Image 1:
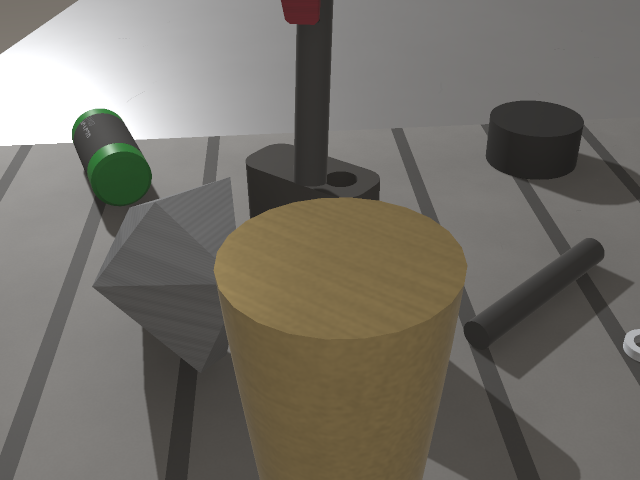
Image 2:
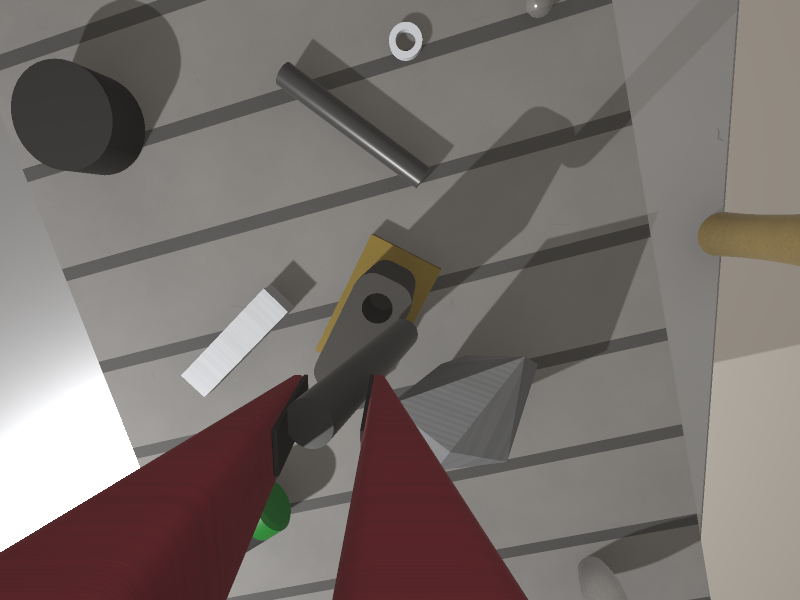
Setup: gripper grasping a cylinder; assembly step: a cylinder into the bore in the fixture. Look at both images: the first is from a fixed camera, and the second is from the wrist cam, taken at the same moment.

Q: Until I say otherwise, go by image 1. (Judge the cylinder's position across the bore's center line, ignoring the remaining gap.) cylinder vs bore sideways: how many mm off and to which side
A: 11.1 mm, left
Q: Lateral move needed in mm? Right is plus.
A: 11.1 mm
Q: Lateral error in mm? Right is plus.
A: -11.1 mm
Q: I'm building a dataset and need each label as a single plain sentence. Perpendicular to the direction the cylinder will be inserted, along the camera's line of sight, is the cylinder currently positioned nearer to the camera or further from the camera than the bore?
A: It is positioned nearer to the camera.
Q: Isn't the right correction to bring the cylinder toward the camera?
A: No
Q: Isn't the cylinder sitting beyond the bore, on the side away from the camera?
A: No
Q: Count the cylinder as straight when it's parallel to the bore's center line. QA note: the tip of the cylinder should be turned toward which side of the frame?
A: Right
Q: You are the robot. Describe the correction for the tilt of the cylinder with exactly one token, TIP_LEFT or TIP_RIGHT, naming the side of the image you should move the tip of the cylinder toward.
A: TIP_RIGHT
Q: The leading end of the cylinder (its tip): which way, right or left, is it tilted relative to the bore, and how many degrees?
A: Left, 3°
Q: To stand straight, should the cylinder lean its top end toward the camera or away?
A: toward
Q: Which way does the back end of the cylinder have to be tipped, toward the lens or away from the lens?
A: Toward the lens
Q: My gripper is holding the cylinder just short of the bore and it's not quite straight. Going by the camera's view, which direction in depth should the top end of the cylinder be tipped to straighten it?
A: Toward the camera
